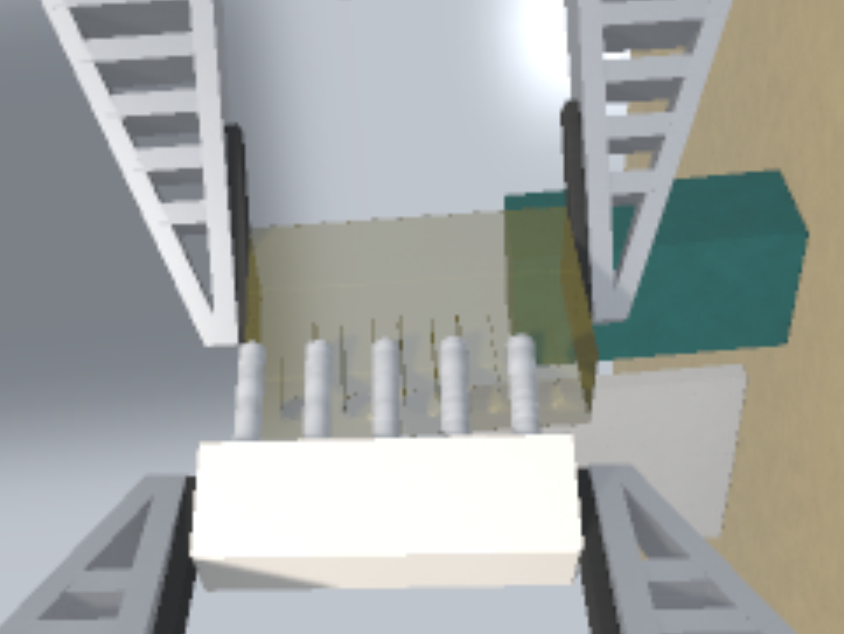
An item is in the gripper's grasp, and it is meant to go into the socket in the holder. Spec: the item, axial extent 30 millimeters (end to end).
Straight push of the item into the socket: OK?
Not yet. Tilt the item's rear end 3° right and 9° closer to the camera, pivoting on its leading end. Shift the item 4.0 mm right and 13.8 mm farther from the camera. Then slide it straight in.
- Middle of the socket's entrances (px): [422, 404]
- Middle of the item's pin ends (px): [385, 346]
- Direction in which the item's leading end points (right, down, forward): [0.00, -0.88, 0.47]
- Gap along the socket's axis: 2.7 mm
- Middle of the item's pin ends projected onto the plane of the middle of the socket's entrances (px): [384, 330]
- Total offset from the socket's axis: 14.4 mm
